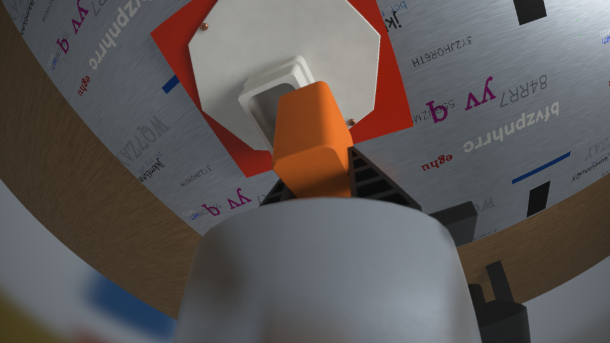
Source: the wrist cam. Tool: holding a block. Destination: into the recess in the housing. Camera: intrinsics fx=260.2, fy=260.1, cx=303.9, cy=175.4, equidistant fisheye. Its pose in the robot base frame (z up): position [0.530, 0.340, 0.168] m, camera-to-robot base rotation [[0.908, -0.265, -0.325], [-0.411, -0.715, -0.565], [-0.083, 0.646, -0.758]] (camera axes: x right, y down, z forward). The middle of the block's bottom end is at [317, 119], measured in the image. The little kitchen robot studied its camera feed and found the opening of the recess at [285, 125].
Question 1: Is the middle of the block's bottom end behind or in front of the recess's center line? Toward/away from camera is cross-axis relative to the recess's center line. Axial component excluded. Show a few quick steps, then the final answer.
Leading end at [317, 119], recess at [285, 125]
Gap along the axis ≈ 5.9 mm
Pushed straight in, it lands at [318, 114]
Its miss has a component of 16.6 px toward the viewer
Scale that way ≈ 1.61 px/mm
Offset = 16.6 / 1.61 = 10.3 mm
Answer: In front
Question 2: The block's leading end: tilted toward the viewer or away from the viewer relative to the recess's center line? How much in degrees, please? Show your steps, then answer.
If it were straight, the block would be seen about 28° from end-on
It's seen about 38° from end-on
Its back end leans 38 - 28 = 10° away from the viewer, so its leading end points toward the viewer
Answer: Toward, 10 degrees
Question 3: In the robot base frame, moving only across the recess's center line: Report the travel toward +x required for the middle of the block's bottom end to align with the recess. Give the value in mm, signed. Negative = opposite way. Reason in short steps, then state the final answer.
Move to the right ≈ -16.0 mm, along [0.82, -0.57, 0.00]
Move away from the viewer ≈ 10.3 mm, along [-0.57, -0.82, 0.00]
x: -16.0 × 0.82 + 10.3 × -0.57 = -19.0 mm
Answer: -19.0
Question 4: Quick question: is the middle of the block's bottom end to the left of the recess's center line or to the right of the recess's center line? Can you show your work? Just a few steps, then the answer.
Leading end at [317, 119], recess at [285, 125]
Gap along the axis ≈ 5.9 mm
Pushed straight in, it lands at [318, 114]
Its miss has a component of 29.6 px to the right
Scale that way ≈ 1.85 px/mm
Offset = 29.6 / 1.85 = 16.0 mm
Answer: Right
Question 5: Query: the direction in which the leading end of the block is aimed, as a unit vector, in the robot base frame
[-0.01, 0.20, -0.98]
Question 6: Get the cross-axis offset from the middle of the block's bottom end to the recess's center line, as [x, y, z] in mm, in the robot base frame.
[-19.0, 0.5, 0.0]
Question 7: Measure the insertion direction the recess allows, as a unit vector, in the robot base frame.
[0.00, 0.00, -1.00]
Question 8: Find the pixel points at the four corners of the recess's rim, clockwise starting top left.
[243, 100], [290, 79], [325, 149], [282, 163]
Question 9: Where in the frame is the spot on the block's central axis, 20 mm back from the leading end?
[319, 147]
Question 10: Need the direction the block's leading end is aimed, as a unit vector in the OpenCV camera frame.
[-0.01, -0.77, 0.63]
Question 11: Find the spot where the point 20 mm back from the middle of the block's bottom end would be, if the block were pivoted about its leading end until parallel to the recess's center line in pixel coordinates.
[315, 140]
